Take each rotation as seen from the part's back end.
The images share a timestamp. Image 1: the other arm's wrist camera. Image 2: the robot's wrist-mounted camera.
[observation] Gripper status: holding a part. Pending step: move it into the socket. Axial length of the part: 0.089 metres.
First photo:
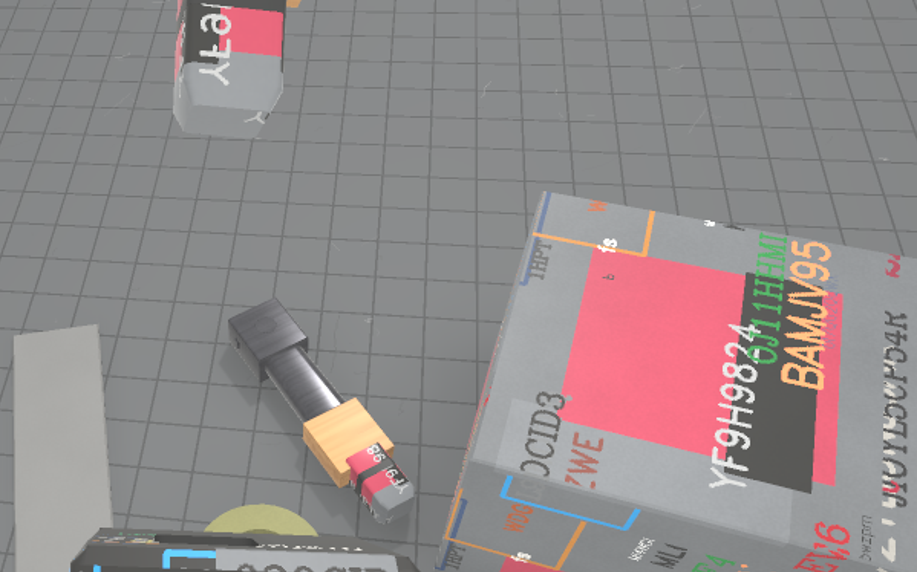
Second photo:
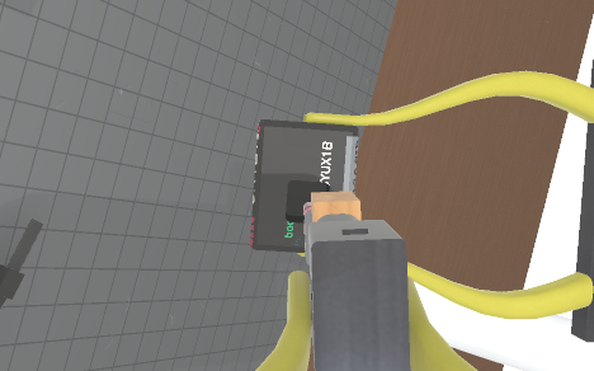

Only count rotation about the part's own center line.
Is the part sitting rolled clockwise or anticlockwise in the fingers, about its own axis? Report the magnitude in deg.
5° anticlockwise
